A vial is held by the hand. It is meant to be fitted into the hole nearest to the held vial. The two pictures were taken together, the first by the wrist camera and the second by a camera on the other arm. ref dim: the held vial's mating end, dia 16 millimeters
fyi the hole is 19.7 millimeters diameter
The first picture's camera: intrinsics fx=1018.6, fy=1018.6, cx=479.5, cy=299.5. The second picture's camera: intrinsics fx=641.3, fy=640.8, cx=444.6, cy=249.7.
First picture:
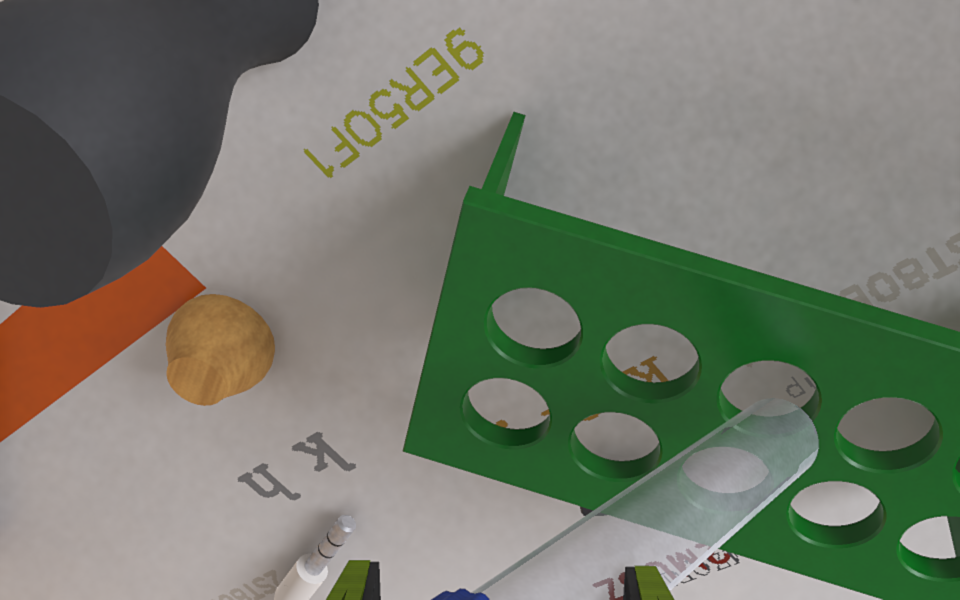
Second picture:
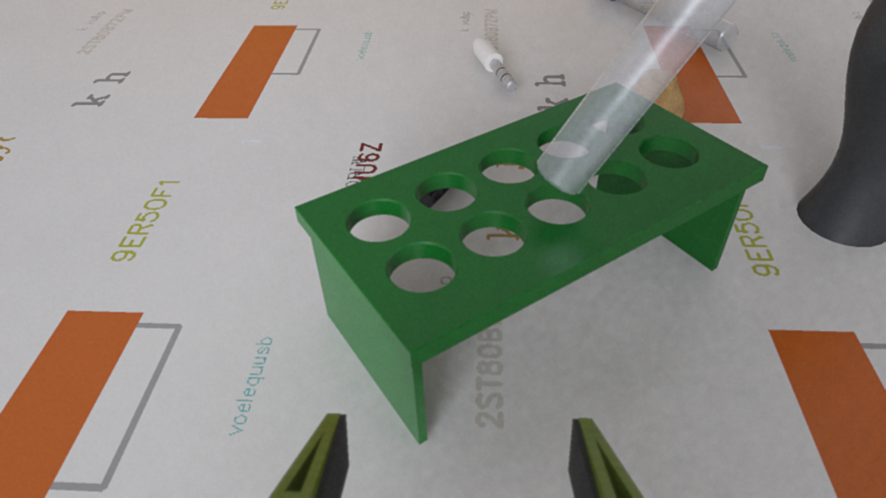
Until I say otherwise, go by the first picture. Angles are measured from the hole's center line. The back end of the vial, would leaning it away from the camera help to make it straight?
Yes

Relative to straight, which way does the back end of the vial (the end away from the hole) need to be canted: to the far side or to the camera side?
Far side

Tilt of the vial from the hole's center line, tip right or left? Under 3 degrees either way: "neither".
Right

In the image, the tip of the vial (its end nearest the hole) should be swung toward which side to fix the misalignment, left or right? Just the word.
left

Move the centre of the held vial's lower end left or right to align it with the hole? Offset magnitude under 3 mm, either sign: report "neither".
neither

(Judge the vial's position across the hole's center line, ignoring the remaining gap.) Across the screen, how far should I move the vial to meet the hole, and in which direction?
1.9 mm to the left
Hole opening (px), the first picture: x=768, y=400
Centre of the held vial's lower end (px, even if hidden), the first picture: x=779, y=436
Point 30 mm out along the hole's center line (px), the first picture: x=772, y=507
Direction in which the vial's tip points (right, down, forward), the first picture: [0.60, -0.19, 0.78]
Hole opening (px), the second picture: x=557, y=202
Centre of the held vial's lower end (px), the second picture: x=557, y=178
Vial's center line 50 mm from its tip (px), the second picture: x=670, y=33
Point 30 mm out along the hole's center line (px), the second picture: x=568, y=119
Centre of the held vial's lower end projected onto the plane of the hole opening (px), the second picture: x=553, y=205
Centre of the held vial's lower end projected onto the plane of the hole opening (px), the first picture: x=778, y=401

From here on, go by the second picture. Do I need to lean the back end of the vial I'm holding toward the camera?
Yes.

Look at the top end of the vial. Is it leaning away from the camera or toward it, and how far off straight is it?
Away from the camera, 14.0 degrees
